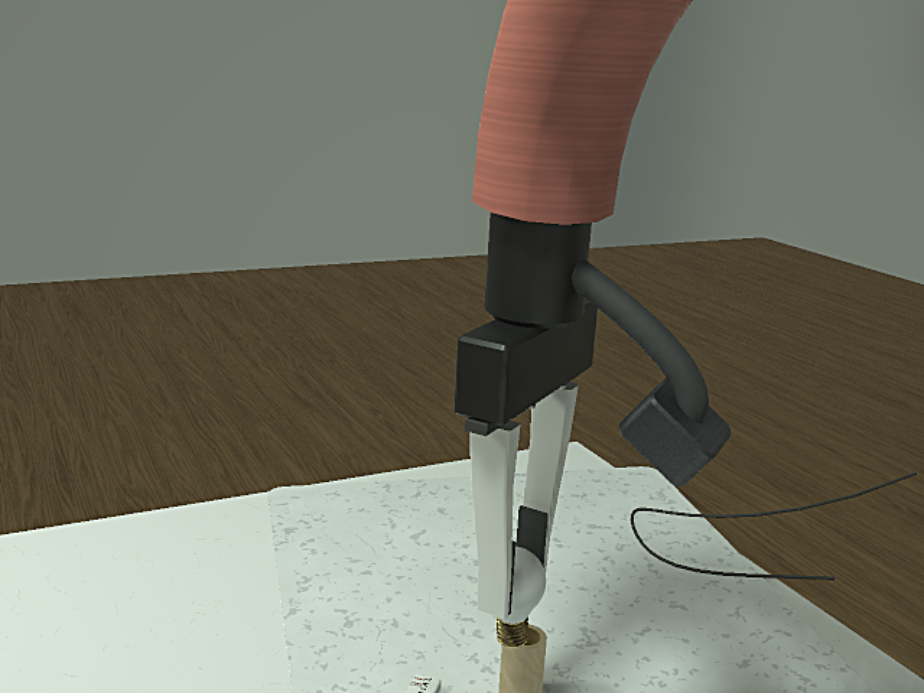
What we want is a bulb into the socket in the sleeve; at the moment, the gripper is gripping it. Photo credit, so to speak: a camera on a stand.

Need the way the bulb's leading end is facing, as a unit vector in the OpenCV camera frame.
[0.02, 0.91, 0.42]

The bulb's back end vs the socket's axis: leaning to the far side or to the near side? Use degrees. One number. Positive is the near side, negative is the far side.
8

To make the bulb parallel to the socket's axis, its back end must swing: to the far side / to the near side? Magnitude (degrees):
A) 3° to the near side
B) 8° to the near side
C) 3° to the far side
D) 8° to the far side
D

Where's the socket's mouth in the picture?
[524, 635]

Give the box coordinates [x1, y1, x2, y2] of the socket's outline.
[508, 626, 540, 645]

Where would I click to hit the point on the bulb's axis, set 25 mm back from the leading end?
[512, 600]

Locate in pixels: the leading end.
[512, 637]

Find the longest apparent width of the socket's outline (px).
32 px

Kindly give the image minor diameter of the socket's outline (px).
18 px

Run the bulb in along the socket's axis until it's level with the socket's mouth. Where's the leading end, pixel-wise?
[511, 654]

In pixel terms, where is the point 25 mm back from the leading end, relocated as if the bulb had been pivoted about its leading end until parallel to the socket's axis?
[515, 597]

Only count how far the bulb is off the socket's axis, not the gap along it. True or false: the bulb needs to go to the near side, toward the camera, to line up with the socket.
False

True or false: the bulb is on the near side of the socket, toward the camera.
True
